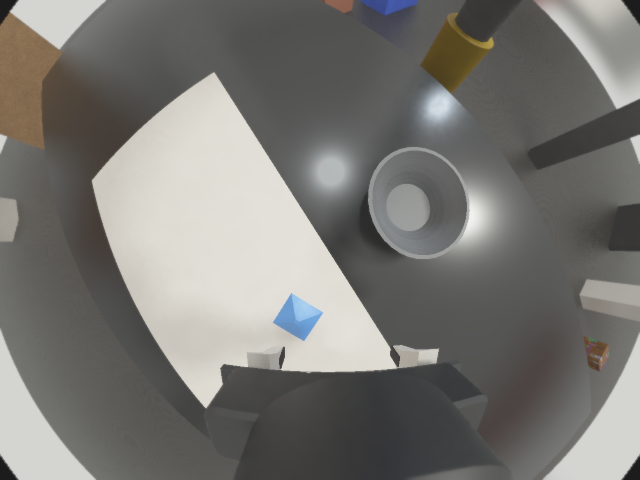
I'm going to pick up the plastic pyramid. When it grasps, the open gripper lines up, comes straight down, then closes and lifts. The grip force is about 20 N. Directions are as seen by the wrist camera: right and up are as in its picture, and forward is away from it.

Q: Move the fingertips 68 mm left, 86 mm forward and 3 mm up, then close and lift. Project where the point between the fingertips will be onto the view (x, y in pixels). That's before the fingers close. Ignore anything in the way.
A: [265, 310]

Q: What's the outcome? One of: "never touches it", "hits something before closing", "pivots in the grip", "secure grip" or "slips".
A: hits something before closing

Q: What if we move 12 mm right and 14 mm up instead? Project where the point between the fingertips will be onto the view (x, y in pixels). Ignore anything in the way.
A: [356, 333]

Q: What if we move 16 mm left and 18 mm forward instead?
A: [315, 342]

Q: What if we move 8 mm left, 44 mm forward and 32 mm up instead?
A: [324, 292]

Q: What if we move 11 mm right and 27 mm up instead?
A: [356, 315]
